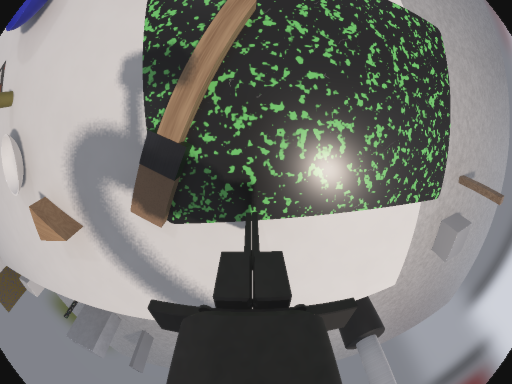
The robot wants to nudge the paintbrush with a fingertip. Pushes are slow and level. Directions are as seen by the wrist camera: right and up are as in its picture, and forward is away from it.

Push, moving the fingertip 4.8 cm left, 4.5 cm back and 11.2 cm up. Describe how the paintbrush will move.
It slides, and turns counterclockwise by about 20° (seen from above).
